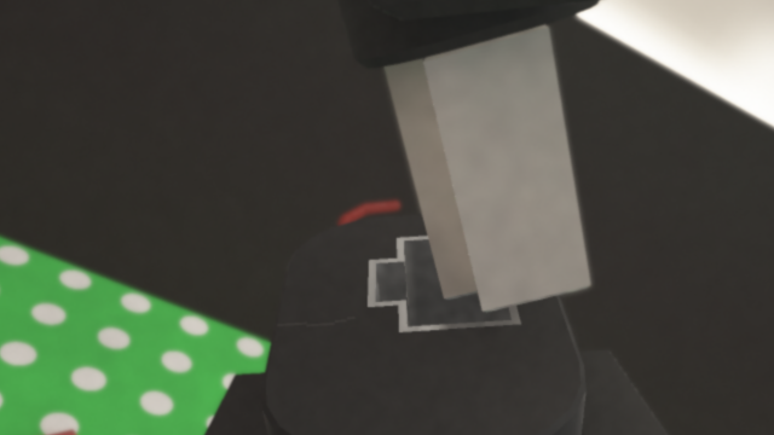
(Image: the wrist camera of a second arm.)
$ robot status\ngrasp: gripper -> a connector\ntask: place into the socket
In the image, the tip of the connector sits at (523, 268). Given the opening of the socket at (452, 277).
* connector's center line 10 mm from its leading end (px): (492, 119)
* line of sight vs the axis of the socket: 58 degrees
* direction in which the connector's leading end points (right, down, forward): [0.25, 0.87, 0.43]
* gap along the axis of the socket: 3.1 mm

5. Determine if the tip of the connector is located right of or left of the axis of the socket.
right

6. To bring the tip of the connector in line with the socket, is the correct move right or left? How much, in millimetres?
4.9 mm left

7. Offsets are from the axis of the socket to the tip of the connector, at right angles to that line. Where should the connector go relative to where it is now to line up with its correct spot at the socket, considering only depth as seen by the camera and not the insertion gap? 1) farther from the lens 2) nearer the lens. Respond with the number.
1

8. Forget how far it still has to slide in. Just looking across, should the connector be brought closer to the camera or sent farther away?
farther away

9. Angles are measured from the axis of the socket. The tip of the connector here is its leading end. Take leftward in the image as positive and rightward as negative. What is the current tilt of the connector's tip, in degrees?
-12°

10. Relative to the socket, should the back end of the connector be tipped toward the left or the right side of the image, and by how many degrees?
Toward the right side, 12 degrees

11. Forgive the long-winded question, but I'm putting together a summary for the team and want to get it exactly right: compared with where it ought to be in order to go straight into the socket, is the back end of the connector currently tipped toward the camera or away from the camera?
Away

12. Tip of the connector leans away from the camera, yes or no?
No
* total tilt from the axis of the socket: 15 degrees
